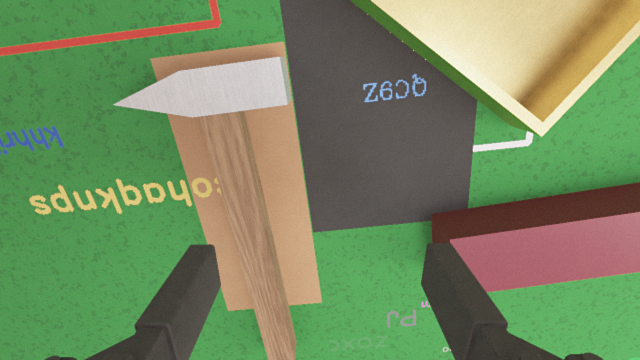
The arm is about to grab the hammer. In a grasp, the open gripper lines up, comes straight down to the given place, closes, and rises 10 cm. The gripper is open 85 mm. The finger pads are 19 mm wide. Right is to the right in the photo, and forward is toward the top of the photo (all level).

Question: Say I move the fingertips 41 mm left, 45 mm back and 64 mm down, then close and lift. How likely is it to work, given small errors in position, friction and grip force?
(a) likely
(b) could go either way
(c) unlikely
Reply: b

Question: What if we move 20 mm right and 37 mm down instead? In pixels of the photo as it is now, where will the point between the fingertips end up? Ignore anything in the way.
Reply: [358, 220]

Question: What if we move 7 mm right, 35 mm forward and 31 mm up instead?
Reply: [348, 233]

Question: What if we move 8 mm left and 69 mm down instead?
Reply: [307, 194]
